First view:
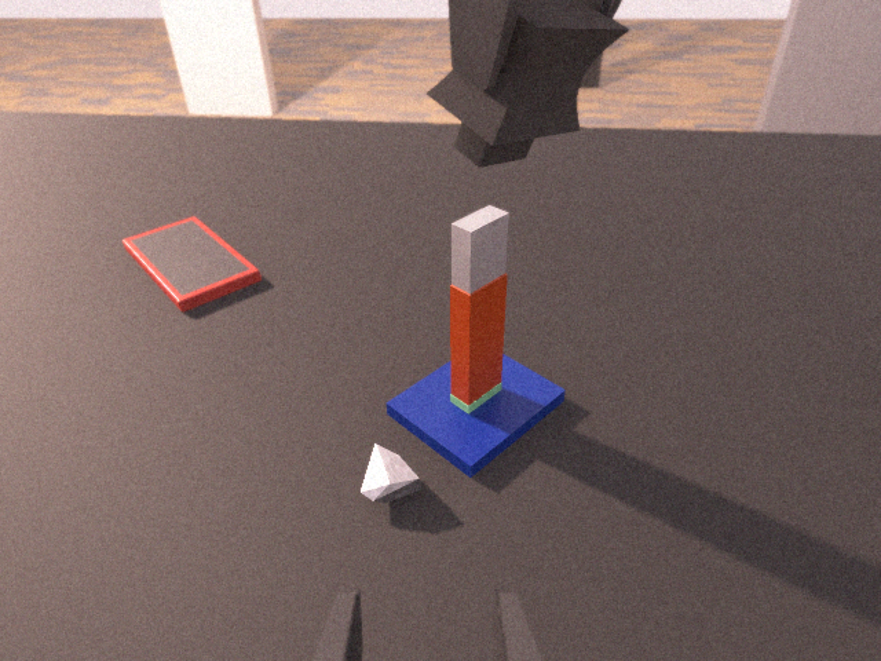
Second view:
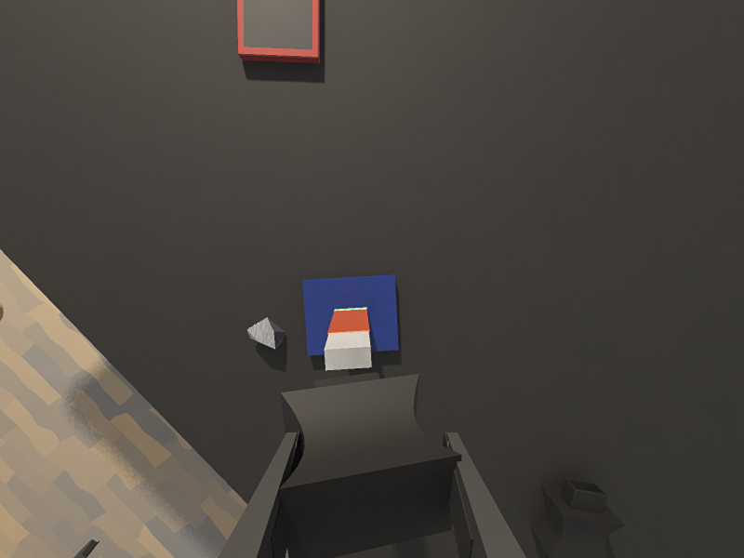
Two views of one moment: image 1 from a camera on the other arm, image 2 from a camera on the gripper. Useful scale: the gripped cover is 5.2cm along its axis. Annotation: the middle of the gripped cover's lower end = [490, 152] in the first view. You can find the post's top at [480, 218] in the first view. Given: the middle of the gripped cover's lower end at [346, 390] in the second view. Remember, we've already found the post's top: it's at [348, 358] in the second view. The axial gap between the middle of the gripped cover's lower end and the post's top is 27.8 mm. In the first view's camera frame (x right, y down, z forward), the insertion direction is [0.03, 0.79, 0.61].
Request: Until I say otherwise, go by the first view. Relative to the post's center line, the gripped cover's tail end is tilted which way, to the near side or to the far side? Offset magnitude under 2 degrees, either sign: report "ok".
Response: Near side
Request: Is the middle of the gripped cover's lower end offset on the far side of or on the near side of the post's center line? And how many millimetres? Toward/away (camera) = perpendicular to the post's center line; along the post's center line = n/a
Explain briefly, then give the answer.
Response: The first view: leading end at [490, 152], post at [480, 218]
The second view: leading end at [346, 390], post at [348, 358]
Let g be the gap along the axis, d the offset away from the first view's camera, and s the offset to the right in the first view
s ≈ 3.0 mm
In the first view it looks 23.5 mm out along the axis: 0.89 g + 0.45 d = 23.5
In the second view it looks 12.7 mm out along the axis: 0.32 g - 0.71 d + 0.62 s = 12.7
Solving: g = 27.8 mm, d = -2.7 mm
So: 2.7 mm to the near side
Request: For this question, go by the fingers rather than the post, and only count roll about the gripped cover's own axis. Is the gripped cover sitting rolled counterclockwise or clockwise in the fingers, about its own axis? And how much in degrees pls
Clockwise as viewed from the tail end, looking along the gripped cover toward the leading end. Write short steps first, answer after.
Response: Across its leading end, its midline runs from [476, 141] to [503, 163]
Square in the fingers, that would run from [476, 141] to [504, 163]
So it's rolled about 0°
So: 0 degrees
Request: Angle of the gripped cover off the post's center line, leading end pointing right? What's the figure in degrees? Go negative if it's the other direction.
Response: -19
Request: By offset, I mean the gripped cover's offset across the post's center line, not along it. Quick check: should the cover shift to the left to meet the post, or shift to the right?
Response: It should shift to the left.
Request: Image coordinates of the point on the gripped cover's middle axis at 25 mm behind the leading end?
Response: [516, 86]
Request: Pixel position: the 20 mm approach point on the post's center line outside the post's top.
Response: [481, 169]
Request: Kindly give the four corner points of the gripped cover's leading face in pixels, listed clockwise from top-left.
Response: [451, 145], [499, 138], [526, 158], [479, 168]
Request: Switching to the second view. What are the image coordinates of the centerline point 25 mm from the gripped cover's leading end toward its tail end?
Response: [357, 438]
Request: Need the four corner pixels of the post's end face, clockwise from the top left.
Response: [324, 349], [370, 346], [371, 367], [325, 370]
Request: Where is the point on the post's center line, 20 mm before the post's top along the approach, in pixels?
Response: [346, 373]
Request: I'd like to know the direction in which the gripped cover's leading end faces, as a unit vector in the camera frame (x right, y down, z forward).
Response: [-0.21, -0.39, 0.90]
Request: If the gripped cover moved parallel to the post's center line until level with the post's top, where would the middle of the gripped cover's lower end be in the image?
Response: [348, 366]
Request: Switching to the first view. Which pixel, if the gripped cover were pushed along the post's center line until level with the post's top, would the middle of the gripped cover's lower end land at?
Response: [487, 221]
